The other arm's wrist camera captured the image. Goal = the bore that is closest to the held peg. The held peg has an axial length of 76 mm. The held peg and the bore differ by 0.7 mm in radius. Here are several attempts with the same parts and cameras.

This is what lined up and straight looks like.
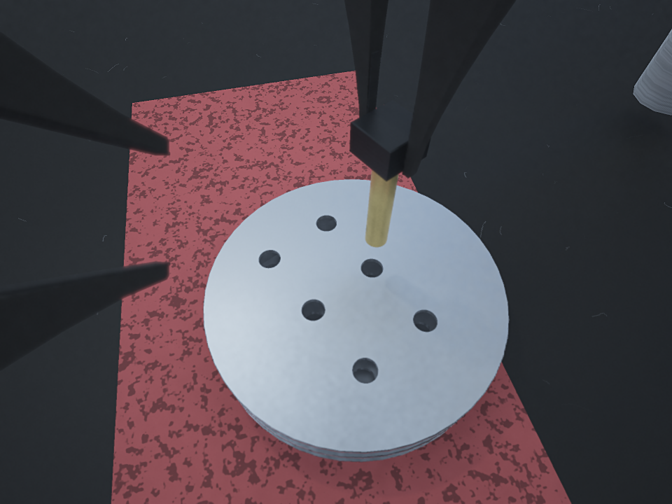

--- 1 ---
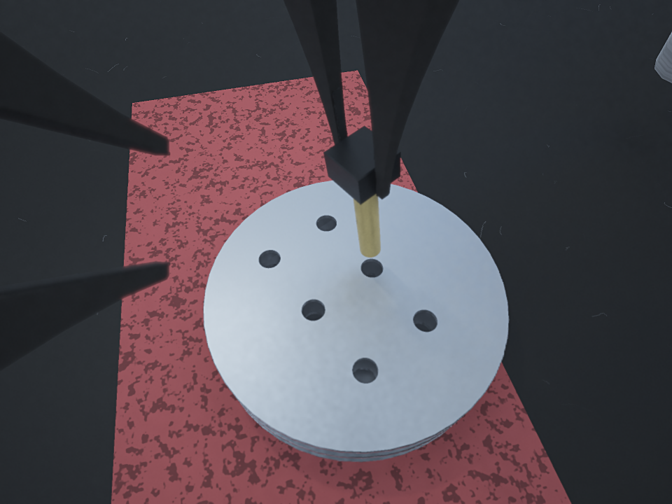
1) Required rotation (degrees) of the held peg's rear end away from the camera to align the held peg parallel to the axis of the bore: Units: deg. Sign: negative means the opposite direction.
3
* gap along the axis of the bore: 15.8 mm

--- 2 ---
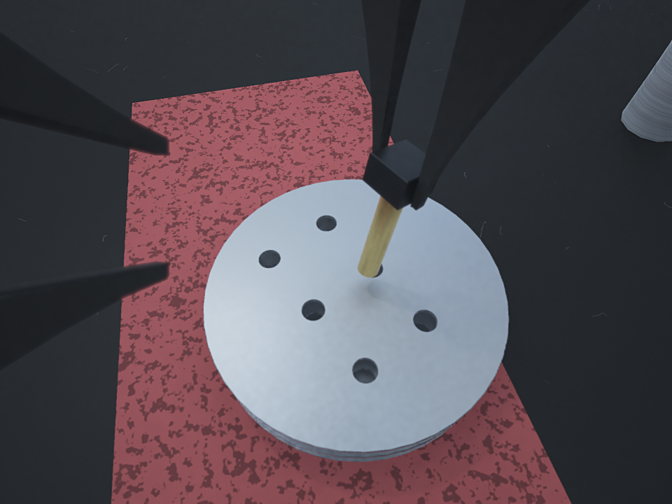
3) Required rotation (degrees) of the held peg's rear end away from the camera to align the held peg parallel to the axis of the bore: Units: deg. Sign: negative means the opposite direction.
-9
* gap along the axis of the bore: 11.8 mm

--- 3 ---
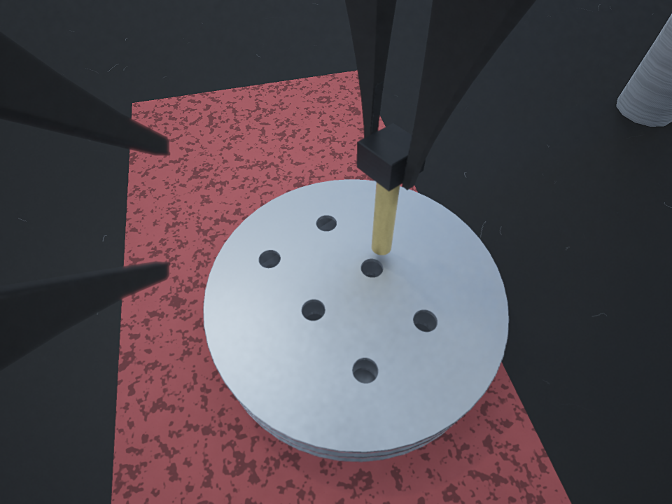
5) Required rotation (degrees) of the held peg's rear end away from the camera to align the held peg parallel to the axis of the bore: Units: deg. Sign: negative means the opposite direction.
-4
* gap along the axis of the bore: 6.5 mm

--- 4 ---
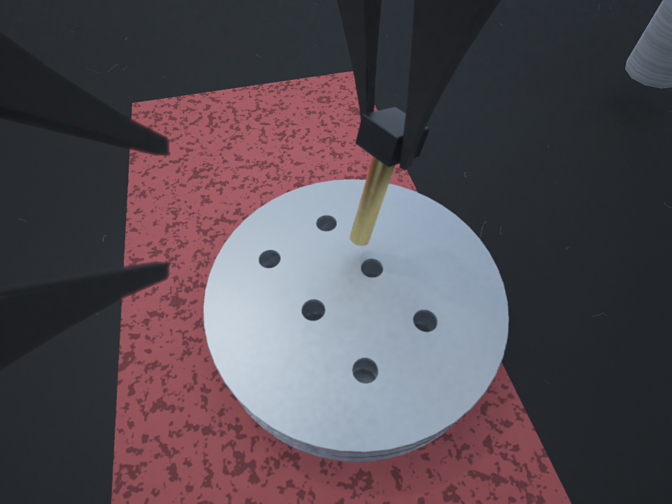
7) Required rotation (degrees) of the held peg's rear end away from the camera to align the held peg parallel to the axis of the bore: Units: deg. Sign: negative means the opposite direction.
-13
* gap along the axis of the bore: 12.6 mm

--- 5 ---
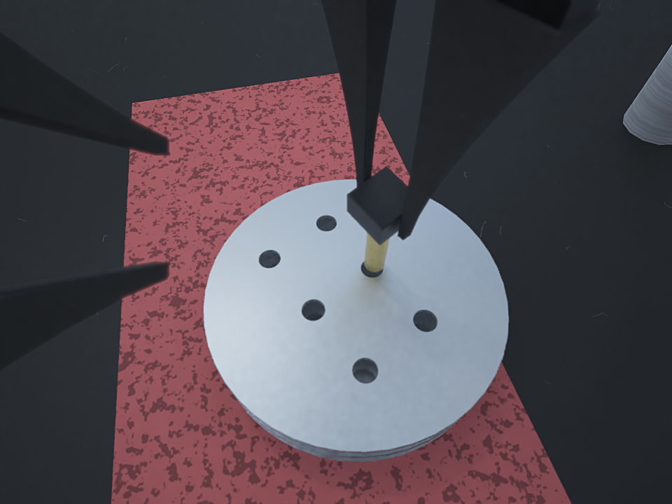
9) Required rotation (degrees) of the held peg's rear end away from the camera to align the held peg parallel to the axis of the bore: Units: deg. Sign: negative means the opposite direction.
11
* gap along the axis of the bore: 2.3 mm
